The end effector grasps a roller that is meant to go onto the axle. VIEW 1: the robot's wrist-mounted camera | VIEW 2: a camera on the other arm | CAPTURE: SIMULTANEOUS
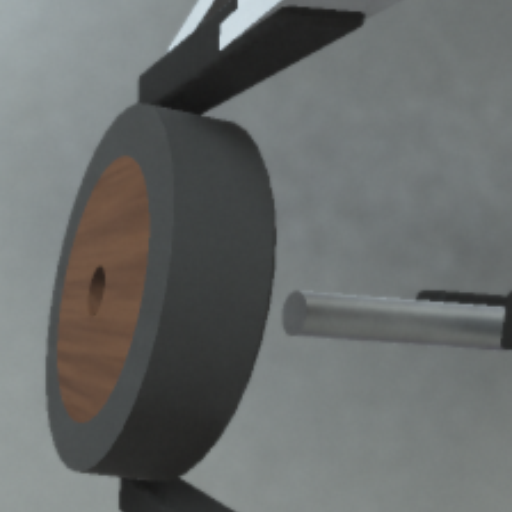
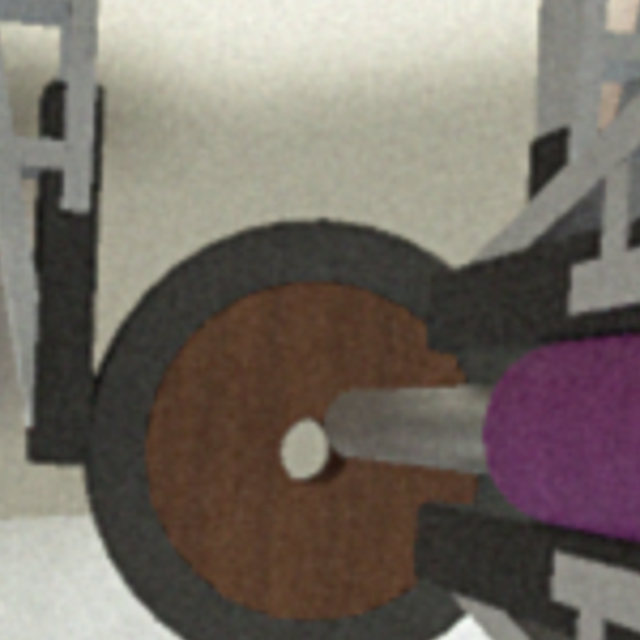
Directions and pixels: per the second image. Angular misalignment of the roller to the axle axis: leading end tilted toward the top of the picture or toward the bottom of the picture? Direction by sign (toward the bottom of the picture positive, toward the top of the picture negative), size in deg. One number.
1
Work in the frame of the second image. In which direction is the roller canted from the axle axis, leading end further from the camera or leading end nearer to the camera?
nearer
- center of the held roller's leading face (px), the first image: (180, 305)
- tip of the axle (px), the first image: (294, 313)
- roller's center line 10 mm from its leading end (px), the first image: (108, 293)
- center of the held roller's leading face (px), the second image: (315, 452)
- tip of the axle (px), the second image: (356, 424)
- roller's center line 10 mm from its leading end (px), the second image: (299, 448)
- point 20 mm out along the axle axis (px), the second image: (302, 421)
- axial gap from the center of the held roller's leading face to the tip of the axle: 14 mm
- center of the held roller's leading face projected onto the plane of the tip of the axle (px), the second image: (354, 457)
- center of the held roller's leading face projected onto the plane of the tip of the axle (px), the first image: (281, 312)
